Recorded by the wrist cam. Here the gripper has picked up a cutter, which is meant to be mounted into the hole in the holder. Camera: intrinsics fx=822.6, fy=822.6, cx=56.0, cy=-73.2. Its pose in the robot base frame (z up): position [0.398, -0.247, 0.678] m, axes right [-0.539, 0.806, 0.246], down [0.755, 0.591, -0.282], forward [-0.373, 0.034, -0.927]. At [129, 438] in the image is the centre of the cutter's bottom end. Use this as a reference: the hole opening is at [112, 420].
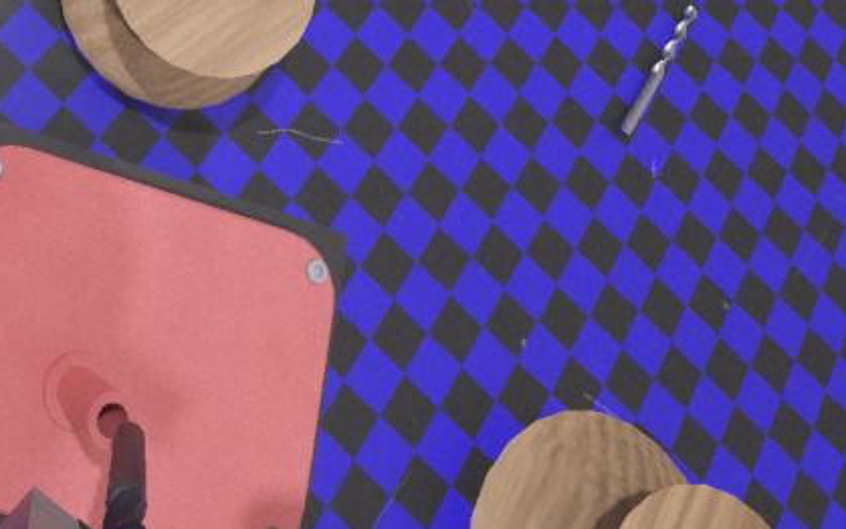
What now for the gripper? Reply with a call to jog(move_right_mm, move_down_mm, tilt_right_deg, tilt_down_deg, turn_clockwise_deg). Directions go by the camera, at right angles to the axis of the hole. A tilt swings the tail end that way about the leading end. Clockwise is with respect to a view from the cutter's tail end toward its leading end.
jog(-0.3, -0.6, 20, 4, 0)

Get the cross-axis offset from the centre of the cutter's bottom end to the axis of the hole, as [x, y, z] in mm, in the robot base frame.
[-0.3, -0.6, 0.0]

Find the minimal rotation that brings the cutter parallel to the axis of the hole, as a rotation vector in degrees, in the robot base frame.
[-18, -8, 0]

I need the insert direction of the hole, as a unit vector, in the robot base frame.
[0.00, 0.00, -1.00]
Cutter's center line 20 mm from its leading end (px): [127, 477]
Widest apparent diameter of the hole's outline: 37 px
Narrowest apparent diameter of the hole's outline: 31 px
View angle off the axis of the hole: 22°
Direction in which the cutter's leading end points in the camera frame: [0.09, 0.35, 0.93]
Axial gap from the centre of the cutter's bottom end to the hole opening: 6.6 mm
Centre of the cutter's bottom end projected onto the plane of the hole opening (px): [114, 425]
